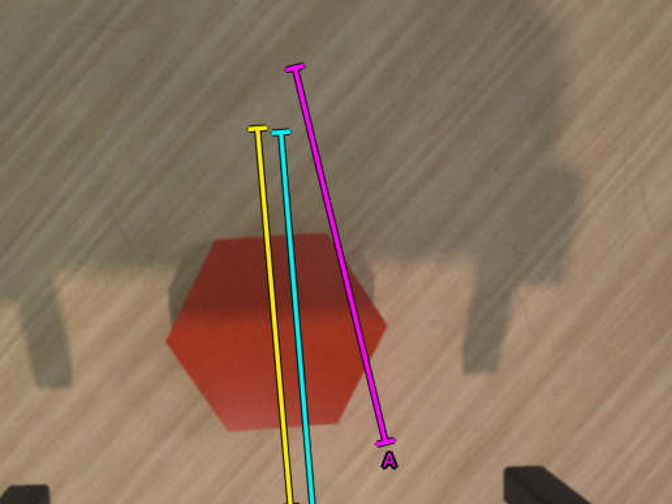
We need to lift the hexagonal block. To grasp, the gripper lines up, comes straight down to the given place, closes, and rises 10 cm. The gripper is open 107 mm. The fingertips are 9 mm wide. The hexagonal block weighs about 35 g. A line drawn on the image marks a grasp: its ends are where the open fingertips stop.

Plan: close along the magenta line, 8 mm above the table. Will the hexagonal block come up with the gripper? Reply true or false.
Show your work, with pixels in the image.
Open fingertips: (294, 67) and (385, 442)
Way in: clear.
The fingers overlap it by 10 mm from their tips.
They meet a corner or a slope.
That's too steep for friction to hold.
Answer: false
